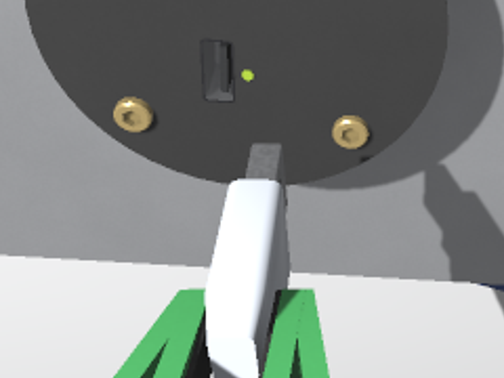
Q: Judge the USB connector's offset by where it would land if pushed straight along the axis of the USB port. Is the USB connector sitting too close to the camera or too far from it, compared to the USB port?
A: Too close

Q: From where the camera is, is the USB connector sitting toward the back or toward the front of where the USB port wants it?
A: front

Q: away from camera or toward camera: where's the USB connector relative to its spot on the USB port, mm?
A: toward camera, 4.4 mm

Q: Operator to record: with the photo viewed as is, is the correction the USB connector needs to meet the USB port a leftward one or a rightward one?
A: Leftward

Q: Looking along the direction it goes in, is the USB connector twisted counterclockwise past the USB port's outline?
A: Yes.

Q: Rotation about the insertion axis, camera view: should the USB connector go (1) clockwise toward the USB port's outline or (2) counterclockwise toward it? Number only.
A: 1

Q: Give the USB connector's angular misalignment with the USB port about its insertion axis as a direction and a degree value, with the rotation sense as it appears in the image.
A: anticlockwise 5 deg
